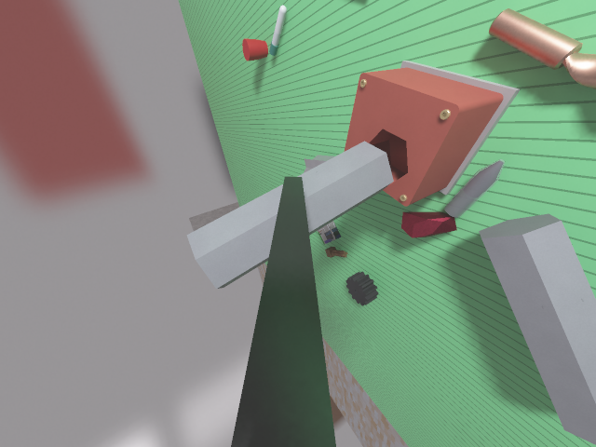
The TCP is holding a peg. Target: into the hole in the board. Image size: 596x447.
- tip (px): (372, 168)
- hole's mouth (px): (385, 158)
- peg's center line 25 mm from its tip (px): (344, 183)
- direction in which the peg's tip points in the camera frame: [0.84, -0.50, 0.23]
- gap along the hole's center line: 10.7 mm
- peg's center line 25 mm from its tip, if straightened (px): (345, 177)
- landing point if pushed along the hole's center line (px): (383, 164)

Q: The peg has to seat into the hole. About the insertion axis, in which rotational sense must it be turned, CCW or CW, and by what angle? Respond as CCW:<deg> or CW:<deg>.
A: CW:2

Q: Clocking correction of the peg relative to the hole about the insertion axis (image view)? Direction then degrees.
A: CW 2 deg

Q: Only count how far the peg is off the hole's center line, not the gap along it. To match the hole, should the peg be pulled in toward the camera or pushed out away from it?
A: Pulled in

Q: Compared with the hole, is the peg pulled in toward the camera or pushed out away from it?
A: Pushed out

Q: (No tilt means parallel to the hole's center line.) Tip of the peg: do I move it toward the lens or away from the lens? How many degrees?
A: Away from the lens, 8°

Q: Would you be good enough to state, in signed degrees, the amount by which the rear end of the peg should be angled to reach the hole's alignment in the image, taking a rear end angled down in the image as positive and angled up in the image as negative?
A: -9°
